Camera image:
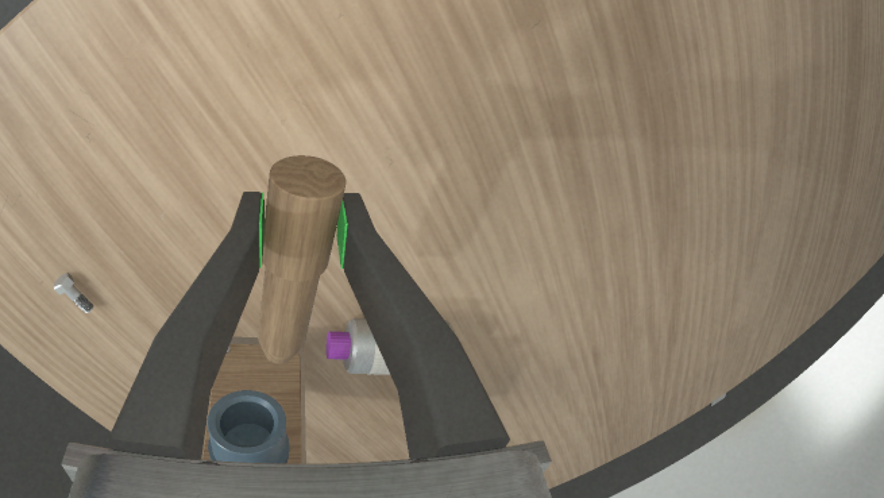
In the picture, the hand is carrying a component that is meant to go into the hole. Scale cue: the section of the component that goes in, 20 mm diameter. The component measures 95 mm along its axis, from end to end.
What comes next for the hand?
Swing the component's rear end 5° left and 4° away from the camera, pivoting on its tip. Move the component 15 mm left and 18 mm toward the camera. Then push it straight in.

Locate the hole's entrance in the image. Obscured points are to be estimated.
(246, 420)

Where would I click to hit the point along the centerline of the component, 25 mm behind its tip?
(284, 317)

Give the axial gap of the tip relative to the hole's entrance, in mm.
29

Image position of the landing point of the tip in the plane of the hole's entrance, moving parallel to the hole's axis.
(278, 389)

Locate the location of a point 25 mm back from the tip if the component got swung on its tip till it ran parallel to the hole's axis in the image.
(279, 314)

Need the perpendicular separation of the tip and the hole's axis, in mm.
23
